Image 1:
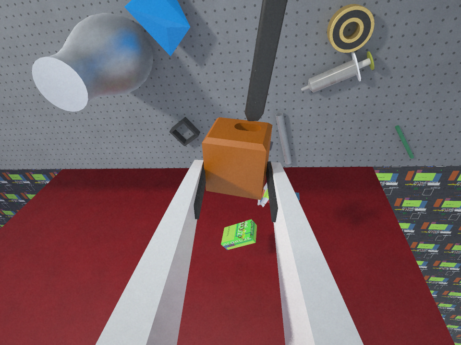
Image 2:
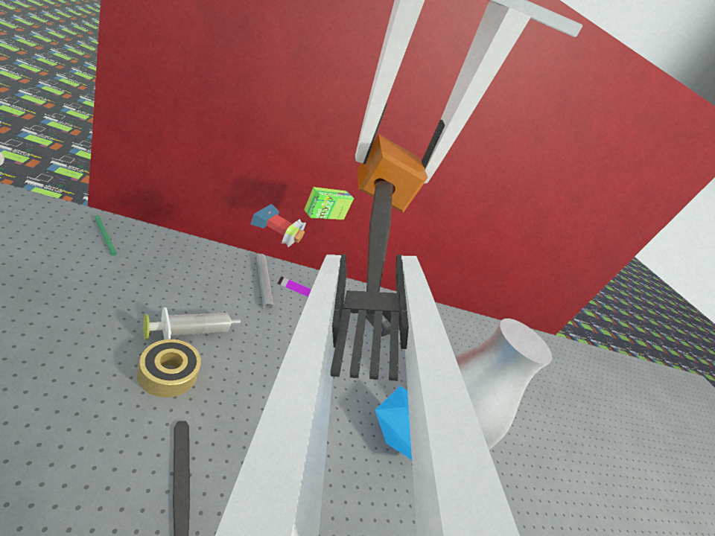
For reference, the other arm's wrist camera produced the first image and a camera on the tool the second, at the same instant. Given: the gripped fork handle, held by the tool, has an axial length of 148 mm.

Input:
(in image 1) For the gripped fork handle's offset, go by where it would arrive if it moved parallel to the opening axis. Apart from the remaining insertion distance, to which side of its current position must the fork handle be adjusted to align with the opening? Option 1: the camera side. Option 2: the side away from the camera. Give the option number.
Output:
2

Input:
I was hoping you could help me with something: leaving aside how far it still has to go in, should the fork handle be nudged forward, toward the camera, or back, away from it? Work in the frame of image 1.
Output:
back

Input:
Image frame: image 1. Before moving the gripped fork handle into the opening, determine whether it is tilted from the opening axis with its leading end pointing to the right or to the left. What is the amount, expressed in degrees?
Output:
left, 6°

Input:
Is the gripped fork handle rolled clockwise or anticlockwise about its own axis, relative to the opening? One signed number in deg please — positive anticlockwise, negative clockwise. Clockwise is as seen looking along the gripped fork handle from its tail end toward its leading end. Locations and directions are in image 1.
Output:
30

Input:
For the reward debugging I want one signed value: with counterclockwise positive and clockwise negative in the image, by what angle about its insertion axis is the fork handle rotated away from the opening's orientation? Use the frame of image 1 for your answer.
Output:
30°

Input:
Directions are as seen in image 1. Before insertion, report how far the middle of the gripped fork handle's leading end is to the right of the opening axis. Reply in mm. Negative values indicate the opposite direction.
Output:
2.6

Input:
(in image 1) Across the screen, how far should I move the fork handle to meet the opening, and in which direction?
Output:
2.6 mm to the left
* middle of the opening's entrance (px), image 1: (247,127)
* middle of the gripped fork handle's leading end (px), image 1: (252,120)
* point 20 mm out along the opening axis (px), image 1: (249,91)
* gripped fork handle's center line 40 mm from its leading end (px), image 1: (268,33)
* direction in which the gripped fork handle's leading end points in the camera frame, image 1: [-0.11, 0.76, 0.64]
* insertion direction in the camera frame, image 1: [0.00, 0.78, 0.63]
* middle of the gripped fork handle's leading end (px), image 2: (384,182)
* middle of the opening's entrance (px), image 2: (384,186)
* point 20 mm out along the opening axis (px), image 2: (386,201)
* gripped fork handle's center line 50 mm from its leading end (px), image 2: (380,219)
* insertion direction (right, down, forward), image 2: [-0.01, -0.58, 0.82]
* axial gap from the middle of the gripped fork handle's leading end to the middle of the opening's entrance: 6.8 mm
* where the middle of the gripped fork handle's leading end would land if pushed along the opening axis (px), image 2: (383,178)
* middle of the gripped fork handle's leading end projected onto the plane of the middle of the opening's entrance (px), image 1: (252,131)
